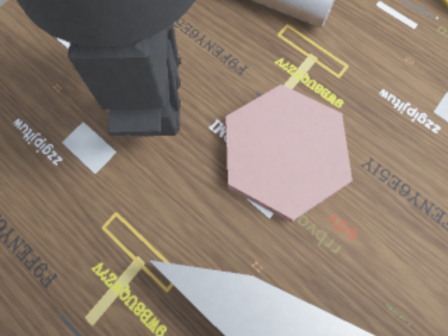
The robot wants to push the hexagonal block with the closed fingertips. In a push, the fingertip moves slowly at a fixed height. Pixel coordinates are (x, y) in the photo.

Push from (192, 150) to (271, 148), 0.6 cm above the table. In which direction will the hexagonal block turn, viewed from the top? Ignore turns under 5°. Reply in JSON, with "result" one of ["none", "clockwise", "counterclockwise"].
{"result": "none"}
